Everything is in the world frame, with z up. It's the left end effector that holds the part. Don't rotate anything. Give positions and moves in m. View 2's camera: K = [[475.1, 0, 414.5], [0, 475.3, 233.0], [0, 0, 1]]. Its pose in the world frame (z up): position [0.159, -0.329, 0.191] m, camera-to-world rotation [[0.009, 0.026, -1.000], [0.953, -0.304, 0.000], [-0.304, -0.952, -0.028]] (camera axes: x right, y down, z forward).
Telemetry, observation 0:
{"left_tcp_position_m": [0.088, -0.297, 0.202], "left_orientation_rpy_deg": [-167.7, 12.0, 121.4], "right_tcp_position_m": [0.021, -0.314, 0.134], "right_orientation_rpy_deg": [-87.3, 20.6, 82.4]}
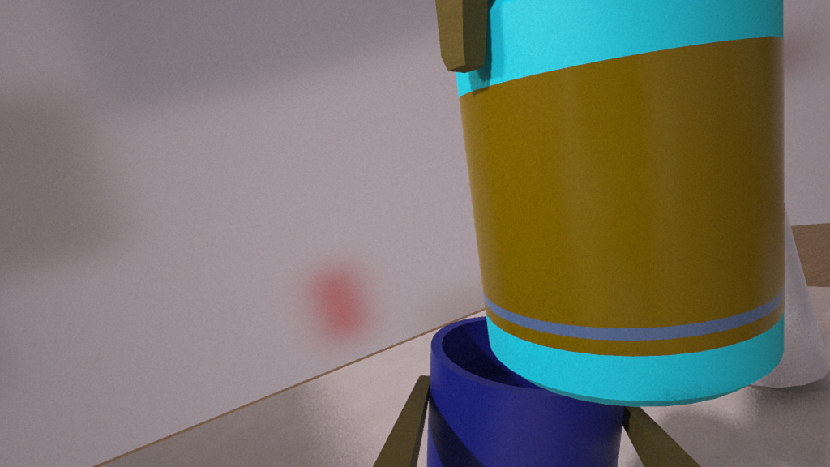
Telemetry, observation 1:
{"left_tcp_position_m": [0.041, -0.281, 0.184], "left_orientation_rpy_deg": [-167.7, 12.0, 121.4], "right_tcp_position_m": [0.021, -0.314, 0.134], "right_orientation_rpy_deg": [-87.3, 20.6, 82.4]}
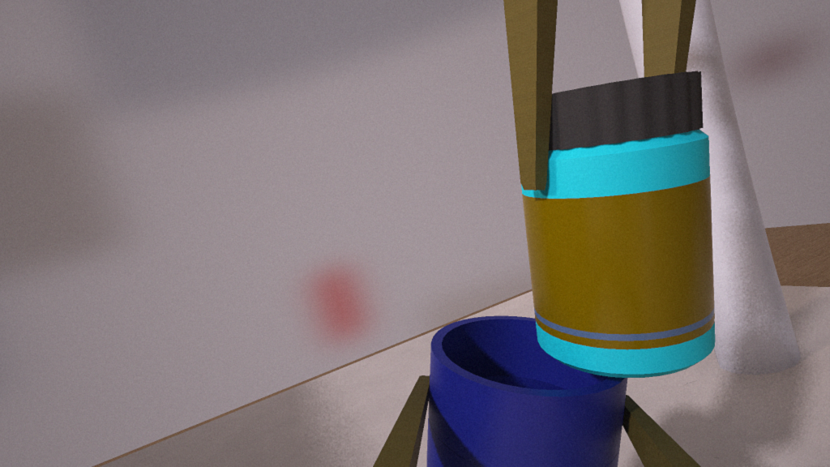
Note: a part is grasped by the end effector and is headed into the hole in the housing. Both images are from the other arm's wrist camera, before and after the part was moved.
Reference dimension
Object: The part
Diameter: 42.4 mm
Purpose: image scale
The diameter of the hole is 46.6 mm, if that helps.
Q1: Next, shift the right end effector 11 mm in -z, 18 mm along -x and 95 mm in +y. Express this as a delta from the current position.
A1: [-0.018, 0.095, -0.011]
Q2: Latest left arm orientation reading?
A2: [-167.7, 12.0, 121.4]
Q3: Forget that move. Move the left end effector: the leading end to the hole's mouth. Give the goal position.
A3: [0.034, -0.304, 0.188]
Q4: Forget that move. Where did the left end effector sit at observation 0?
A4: [0.088, -0.297, 0.202]
